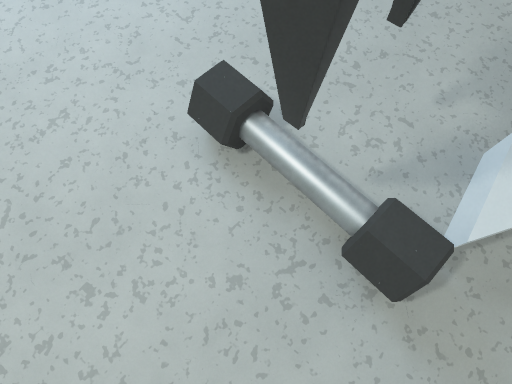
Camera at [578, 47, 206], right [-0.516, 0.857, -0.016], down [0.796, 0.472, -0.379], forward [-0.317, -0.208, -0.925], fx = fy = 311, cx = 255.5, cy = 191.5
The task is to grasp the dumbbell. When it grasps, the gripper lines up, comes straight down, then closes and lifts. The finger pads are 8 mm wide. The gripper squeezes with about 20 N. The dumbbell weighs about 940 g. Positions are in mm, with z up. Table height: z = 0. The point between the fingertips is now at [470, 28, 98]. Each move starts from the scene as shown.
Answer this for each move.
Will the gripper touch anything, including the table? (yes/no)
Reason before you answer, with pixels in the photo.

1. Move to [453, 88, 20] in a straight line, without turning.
Path of the gripper's tip: [348, 68] to [412, 175]
Height above the table: 98 mm to 20 mm
After 82 mm, a finger hits the dumbbell at [363, 203].
Answer: yes

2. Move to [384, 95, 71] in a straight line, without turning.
Path of the gripper's tip: [348, 68] to [508, 49]
Height above the table: 98 mm to 71 mm
Nothing is in the way.
Answer: no

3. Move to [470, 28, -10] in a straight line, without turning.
Path of the gripper's tip: [348, 68] to [312, 173]
Height above the table: 98 mm to -10 mm
After 99 mm, a finger hits the table at [340, 132].
Answer: yes
